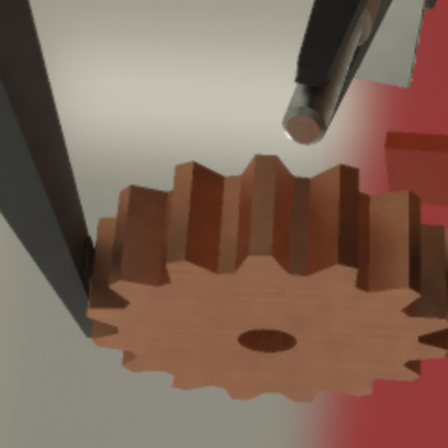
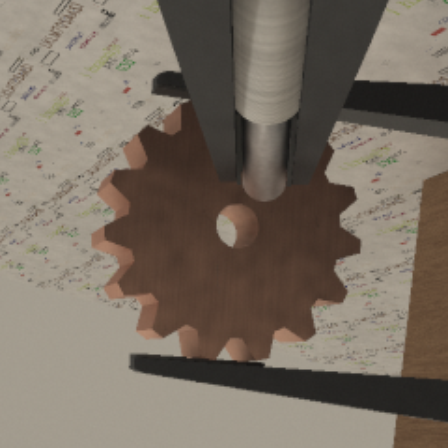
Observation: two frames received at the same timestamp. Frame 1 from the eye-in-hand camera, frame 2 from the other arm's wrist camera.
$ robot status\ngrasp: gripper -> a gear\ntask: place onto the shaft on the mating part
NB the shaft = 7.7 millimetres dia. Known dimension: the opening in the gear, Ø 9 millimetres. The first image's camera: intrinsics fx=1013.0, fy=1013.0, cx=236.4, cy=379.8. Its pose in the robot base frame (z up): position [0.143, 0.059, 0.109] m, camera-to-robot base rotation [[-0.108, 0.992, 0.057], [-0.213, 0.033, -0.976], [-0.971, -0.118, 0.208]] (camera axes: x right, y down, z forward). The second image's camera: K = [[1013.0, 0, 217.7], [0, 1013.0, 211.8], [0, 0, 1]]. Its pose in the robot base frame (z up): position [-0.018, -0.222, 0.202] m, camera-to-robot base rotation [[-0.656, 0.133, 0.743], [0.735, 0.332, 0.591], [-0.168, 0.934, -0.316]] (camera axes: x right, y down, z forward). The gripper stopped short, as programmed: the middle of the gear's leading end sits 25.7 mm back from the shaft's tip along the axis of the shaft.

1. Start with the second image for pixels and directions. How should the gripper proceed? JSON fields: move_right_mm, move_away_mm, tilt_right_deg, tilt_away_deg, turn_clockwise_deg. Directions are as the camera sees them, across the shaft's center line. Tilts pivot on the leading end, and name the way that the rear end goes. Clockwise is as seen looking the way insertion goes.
{"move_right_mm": 4.9, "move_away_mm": -1.5, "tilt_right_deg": 19, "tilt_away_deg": -13, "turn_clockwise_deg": 0}
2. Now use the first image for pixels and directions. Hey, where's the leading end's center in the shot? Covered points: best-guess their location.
[271, 253]
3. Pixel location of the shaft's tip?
[302, 129]
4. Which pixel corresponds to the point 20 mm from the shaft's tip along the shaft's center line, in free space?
[274, 203]
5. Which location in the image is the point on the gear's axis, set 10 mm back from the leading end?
[268, 311]
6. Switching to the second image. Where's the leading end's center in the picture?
[237, 225]
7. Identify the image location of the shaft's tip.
[264, 183]
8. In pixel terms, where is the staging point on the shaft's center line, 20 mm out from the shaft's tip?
[262, 223]
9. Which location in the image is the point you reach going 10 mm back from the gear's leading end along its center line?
[223, 231]
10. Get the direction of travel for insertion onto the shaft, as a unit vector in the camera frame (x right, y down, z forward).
[-0.03, -0.36, -0.93]
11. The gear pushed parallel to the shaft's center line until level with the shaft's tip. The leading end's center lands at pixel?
[236, 175]
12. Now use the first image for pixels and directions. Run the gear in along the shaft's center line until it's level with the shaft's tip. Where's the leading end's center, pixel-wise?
[307, 155]
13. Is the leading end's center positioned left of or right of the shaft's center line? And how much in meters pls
Right, 0.0023 m
